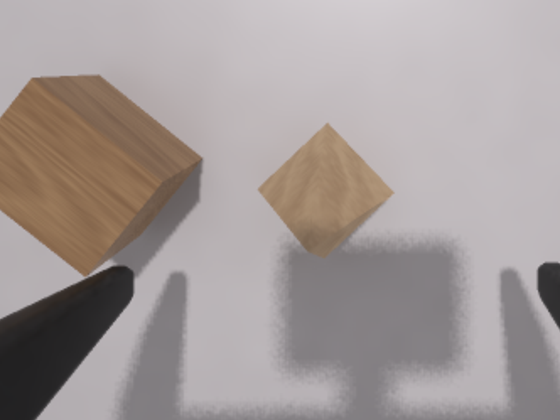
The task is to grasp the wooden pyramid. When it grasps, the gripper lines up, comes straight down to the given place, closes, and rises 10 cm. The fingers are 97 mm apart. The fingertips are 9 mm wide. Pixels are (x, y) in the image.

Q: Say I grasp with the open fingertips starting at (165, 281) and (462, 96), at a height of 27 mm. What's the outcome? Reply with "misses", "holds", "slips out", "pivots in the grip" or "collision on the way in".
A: holds
